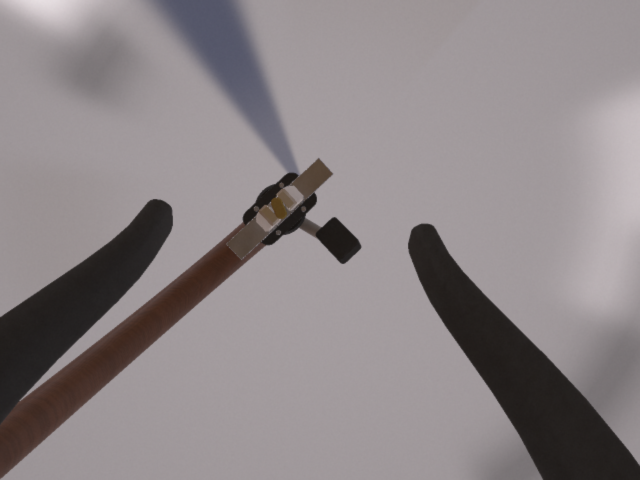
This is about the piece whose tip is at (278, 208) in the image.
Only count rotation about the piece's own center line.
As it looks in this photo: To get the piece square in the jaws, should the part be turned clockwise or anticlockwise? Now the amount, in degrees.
Anticlockwise, 19.4 degrees
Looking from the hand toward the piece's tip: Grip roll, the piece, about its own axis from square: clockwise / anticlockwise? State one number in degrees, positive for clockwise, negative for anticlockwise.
-19.4
